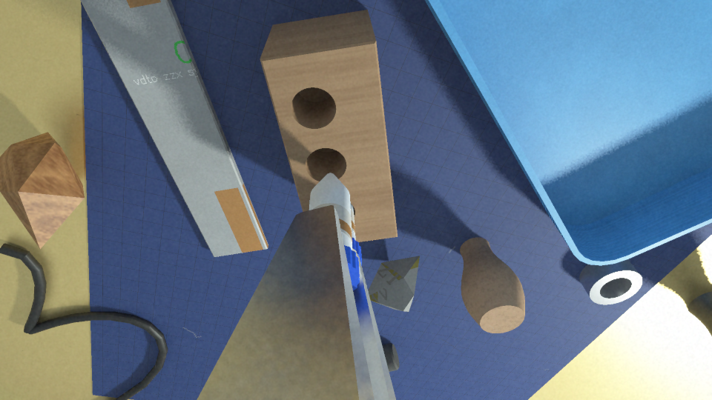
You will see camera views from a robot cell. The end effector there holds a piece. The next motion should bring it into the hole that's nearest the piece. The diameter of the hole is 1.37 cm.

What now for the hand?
Move the piece 1.5 mm left and 2.8 mm closer to the camera. Then push it straight in.
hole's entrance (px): (326, 165)
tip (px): (330, 176)
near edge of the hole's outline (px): (326, 148)
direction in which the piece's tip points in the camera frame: [-0.04, -0.61, 0.79]
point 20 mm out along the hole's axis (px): (325, 202)
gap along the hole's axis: 2.4 mm
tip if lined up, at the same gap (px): (326, 169)
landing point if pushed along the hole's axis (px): (330, 172)
